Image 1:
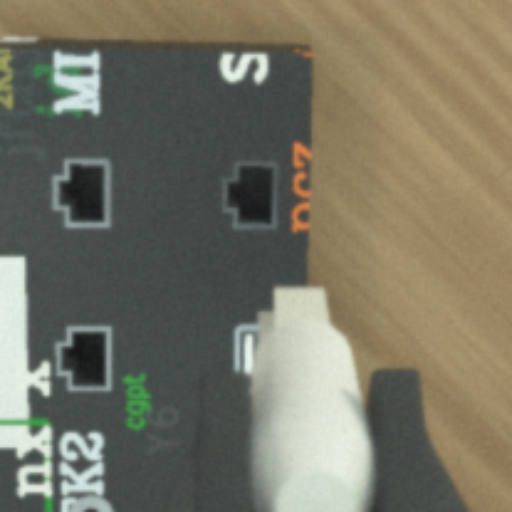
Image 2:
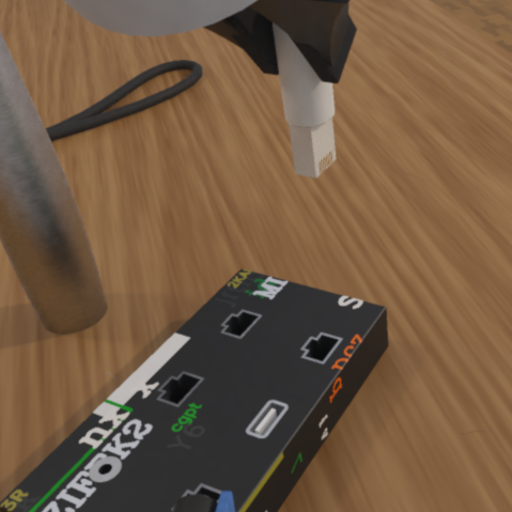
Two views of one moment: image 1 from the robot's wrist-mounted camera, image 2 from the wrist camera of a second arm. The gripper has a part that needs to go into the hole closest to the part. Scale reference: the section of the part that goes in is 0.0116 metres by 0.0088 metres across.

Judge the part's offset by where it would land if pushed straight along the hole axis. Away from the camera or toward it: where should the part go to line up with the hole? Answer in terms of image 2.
Away from it

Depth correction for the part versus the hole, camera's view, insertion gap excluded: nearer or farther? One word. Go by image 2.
farther

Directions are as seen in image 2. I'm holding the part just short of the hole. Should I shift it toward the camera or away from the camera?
I should shift it away from the camera.

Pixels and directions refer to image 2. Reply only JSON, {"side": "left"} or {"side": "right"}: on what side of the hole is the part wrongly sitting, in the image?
{"side": "right"}

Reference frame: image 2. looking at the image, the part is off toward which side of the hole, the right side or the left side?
the right side
